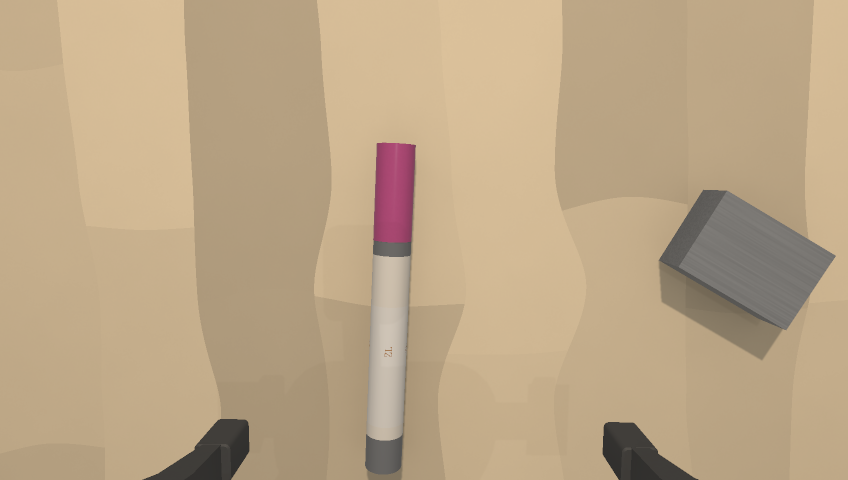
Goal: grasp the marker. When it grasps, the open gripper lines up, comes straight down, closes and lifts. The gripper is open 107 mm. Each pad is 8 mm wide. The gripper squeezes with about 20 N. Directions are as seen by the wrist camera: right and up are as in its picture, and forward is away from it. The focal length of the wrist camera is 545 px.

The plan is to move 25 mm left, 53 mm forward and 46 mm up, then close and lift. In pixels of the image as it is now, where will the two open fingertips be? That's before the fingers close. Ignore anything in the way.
(229, 273) and (496, 275)

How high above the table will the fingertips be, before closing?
21 mm

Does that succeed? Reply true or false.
false

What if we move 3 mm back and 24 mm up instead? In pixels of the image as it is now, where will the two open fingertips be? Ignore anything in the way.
(246, 359) and (606, 362)

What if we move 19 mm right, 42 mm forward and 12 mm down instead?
(335, 427) and (617, 429)

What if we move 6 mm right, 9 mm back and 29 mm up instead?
(259, 344) and (632, 347)

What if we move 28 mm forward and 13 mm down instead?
(274, 445) and (576, 447)

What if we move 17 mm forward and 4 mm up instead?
(265, 405) and (586, 408)

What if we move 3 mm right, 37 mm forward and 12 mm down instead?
(290, 433) and (578, 435)
